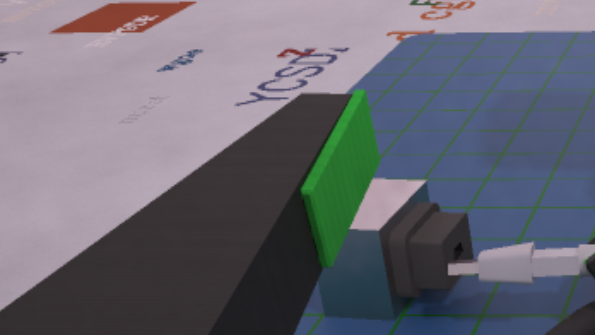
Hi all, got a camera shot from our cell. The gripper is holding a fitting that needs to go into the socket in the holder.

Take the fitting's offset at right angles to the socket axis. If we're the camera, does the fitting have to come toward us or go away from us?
away from us
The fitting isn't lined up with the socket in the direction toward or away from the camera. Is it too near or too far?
Too near
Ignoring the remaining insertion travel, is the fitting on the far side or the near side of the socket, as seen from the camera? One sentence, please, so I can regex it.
It is on the near side.
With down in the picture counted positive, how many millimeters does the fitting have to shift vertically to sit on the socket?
-3.6 mm
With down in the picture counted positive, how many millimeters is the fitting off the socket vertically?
3.6 mm
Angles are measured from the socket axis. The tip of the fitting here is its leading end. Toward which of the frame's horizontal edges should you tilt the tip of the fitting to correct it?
Toward the top edge
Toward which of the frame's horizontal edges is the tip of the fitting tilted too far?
Toward the bottom edge
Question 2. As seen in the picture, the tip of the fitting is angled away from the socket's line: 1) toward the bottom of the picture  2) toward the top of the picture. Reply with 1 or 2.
1
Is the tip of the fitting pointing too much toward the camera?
Yes
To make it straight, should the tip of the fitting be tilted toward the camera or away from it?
The tip should be tilted 14° away from the camera.
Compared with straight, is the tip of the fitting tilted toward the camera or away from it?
The tip is tilted 14° toward the camera.
